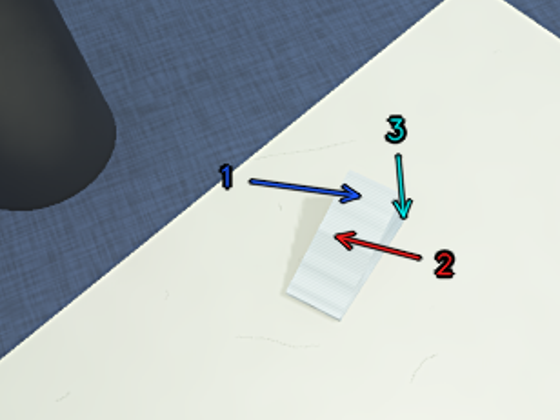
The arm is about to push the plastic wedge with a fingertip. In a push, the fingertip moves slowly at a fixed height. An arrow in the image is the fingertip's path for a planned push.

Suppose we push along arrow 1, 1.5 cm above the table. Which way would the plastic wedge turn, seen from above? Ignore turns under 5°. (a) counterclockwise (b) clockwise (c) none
b
